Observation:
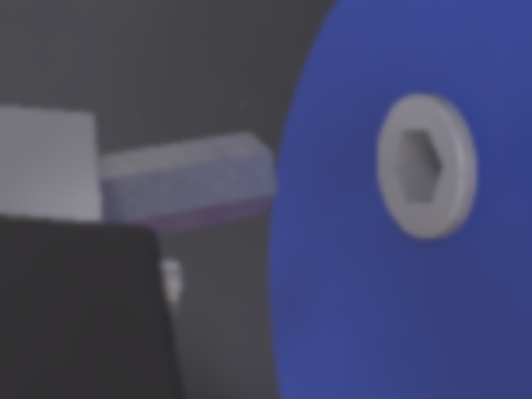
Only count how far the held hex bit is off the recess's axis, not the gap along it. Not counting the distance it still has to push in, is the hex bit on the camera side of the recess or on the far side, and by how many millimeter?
On the far side, 4.4 mm.
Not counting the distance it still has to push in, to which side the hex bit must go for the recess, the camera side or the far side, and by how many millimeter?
To the camera side, 4.4 mm.
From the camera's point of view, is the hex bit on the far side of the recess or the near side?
The far side
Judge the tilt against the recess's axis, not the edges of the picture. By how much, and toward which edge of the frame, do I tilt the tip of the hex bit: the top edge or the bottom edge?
5.5° toward the bottom edge
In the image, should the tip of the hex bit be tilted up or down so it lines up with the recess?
down
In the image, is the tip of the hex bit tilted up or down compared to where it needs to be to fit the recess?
up
